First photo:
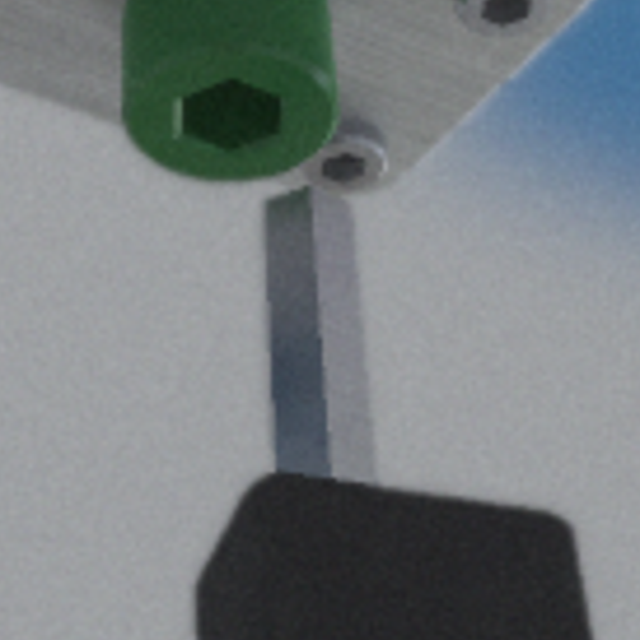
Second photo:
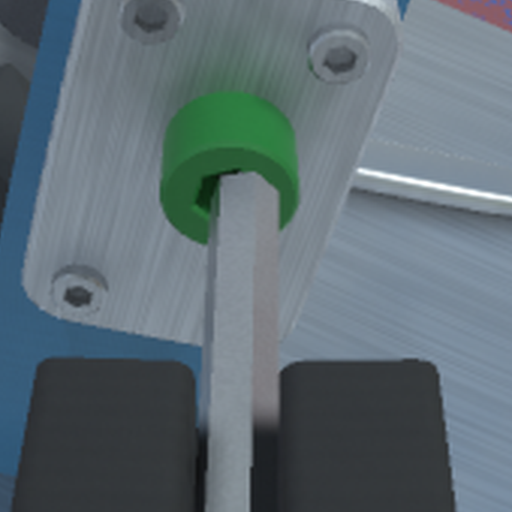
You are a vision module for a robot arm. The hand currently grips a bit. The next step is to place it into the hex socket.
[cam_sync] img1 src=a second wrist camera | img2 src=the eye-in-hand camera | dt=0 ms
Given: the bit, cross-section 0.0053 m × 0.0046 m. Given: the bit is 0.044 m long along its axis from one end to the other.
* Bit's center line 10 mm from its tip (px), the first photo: (315, 377)
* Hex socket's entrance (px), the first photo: (231, 120)
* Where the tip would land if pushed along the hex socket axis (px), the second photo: (243, 159)
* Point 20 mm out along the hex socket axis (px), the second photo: (230, 374)
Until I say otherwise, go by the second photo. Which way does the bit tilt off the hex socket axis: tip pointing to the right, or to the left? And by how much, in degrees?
Right, 2 degrees
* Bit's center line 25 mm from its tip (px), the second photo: (238, 442)
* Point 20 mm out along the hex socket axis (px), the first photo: (247, 462)
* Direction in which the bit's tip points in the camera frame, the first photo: [0.01, -0.66, 0.75]
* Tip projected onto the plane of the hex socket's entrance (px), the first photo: (298, 146)
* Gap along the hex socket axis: 4.5 mm
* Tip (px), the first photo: (304, 213)
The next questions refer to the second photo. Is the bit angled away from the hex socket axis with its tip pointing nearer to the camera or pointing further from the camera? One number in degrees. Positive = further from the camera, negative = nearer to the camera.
-1
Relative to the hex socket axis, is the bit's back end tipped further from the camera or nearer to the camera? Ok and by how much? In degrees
Further, 1 degree
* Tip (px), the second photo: (244, 193)
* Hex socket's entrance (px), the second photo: (229, 199)
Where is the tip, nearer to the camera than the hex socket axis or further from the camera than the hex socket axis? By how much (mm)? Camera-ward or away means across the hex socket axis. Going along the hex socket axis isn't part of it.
Nearer, 4.1 mm
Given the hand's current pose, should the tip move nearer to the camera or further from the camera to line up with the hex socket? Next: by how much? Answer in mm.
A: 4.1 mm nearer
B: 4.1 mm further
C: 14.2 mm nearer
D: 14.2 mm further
B
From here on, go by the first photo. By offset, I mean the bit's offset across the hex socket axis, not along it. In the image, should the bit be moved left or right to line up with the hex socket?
Left
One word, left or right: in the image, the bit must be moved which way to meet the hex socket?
left
